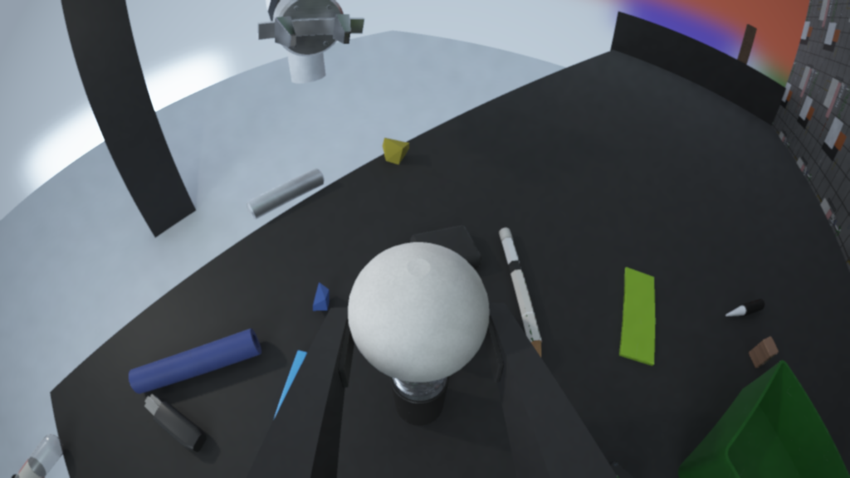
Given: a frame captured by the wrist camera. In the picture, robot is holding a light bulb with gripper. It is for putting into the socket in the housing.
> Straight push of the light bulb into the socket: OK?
Yes. It's lined up and straight, so push it straight in.
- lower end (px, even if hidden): (418, 373)
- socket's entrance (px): (419, 375)
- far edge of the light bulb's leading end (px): (418, 352)
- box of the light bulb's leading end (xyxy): [394, 352, 442, 395]
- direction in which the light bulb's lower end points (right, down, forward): [-0.02, 0.71, 0.70]
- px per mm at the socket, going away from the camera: 1.8
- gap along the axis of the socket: 2.8 mm
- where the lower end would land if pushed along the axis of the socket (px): (418, 375)
